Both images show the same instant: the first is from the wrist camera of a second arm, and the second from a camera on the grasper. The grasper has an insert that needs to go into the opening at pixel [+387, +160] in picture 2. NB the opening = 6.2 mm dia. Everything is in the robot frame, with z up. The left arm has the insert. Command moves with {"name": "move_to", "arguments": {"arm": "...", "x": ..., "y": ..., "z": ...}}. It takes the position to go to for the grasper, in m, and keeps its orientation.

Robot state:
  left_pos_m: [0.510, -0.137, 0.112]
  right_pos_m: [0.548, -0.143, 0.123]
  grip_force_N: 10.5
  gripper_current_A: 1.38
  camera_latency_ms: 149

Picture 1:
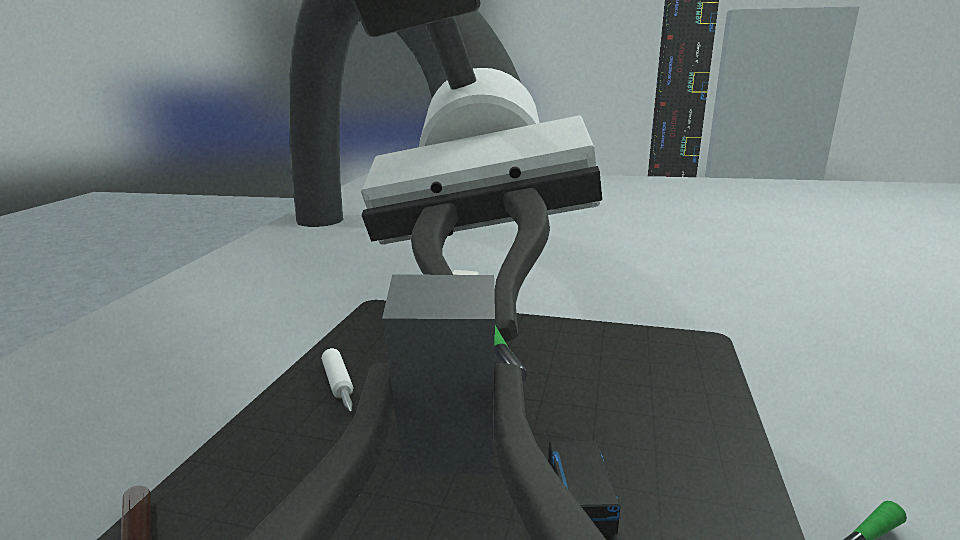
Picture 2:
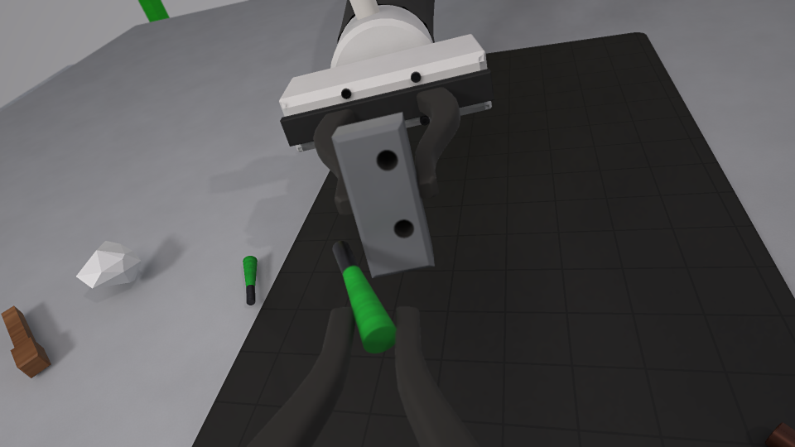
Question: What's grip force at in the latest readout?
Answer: 10.5 N

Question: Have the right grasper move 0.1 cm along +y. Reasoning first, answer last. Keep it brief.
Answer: Now at [0.548, -0.143, 0.123]
Move by [0.000, 0.001, 0.000]
x: 0.548 + 0.000 = 0.548
y: -0.143 + 0.001 = -0.142
z: 0.123 + 0.000 = 0.123
So: {"name": "move_to", "arguments": {"arm": "right", "x": 0.548, "y": -0.142, "z": 0.123}}
